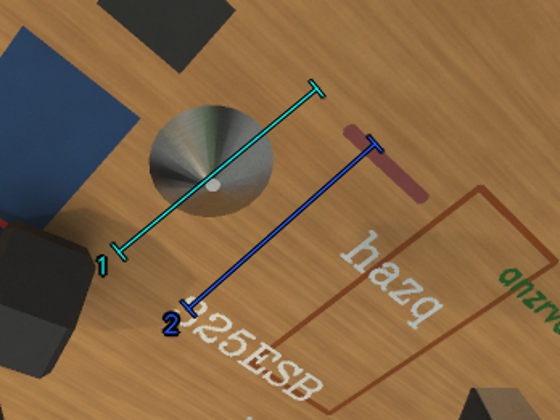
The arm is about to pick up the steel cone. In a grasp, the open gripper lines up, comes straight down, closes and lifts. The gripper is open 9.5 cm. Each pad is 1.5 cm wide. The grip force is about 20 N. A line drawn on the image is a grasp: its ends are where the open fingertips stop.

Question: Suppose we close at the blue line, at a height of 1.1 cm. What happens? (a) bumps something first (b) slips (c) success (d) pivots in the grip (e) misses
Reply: e
